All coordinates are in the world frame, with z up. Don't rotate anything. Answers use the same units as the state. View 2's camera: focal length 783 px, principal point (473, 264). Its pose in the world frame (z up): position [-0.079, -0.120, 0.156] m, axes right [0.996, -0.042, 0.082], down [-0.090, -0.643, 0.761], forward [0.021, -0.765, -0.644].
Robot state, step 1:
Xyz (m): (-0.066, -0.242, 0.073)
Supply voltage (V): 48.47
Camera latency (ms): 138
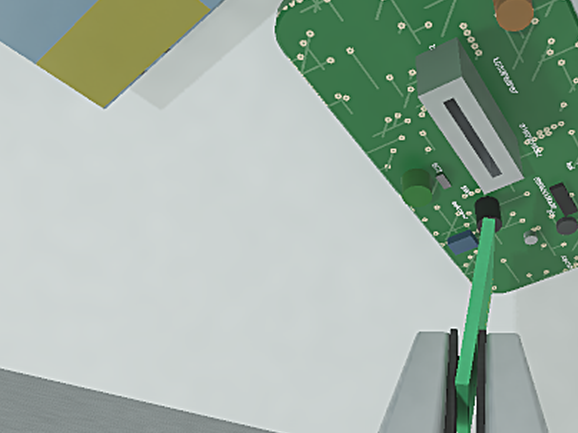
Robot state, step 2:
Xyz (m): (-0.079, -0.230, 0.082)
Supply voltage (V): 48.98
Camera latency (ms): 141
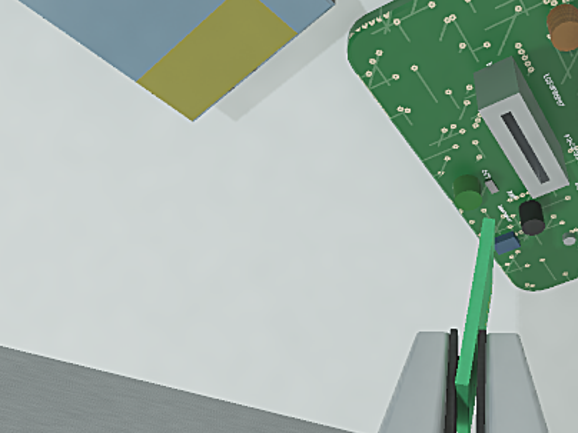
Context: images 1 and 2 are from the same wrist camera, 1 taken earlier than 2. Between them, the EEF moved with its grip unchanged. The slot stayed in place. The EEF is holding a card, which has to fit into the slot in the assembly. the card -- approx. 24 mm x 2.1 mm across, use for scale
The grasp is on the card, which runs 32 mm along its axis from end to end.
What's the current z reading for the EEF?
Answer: 0.082

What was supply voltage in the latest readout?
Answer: 48.98 V

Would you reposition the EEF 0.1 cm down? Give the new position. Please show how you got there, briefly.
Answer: Now at (-0.079, -0.230, 0.082)
Move by (0.000, 0.000, -0.001)
x: -0.079 + 0.000 = -0.079
y: -0.230 + 0.000 = -0.230
z: 0.082 - 0.001 = 0.081
Final answer: (-0.079, -0.230, 0.081)

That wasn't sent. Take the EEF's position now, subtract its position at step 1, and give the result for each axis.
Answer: (-0.013, 0.012, 0.009)
